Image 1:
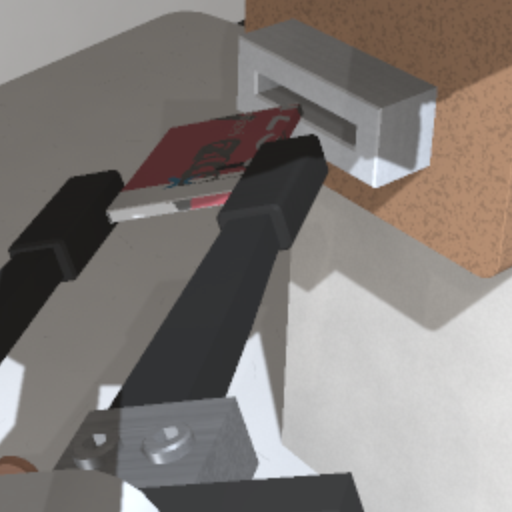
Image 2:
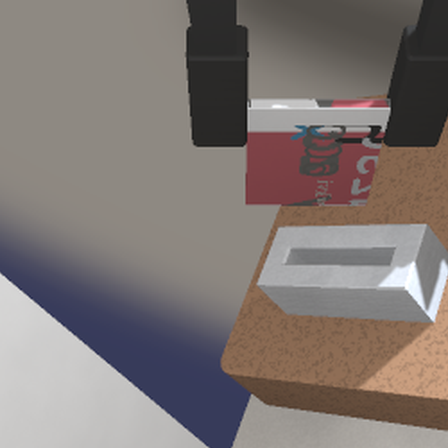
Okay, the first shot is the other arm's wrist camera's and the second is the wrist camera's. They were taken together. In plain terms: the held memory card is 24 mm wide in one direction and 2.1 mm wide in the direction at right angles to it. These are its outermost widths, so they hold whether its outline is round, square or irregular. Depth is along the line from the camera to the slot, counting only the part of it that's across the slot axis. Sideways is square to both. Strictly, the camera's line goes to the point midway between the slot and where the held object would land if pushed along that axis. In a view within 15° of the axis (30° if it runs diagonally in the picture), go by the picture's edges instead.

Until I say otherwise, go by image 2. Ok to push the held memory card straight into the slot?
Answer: No. Tilt the held memory card's tail end 23° to the left and 27° further from the camera, pivoting on its leading end. Roll it 21° clockwise, as seen from its tail end. Shift the held memory card 2 mm to the left and 2 mm nearer to the camera. Then slide it straight in.

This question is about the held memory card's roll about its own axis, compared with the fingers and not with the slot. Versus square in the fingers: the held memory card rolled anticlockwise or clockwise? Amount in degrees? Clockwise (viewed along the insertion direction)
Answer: 0°
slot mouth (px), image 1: (302, 109)
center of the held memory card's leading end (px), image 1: (236, 119)
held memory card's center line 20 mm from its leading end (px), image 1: (201, 171)
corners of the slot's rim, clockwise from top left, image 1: (256, 73), (354, 126), (352, 147), (255, 94)
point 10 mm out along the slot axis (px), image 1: (259, 125)
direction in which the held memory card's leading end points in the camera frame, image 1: [0.29, -0.41, 0.86]
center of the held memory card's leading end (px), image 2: (305, 201)
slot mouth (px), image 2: (336, 254)
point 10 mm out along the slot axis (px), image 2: (313, 228)
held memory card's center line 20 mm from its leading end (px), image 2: (313, 144)
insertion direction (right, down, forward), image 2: [0.54, 0.52, 0.66]
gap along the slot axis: 16 mm
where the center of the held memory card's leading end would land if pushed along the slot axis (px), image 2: (341, 243)
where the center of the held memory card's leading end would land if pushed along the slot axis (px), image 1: (304, 95)

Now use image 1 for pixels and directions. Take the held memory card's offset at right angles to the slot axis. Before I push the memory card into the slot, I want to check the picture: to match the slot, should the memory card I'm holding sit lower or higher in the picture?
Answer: lower

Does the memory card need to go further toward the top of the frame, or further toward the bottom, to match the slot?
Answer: Further toward the bottom
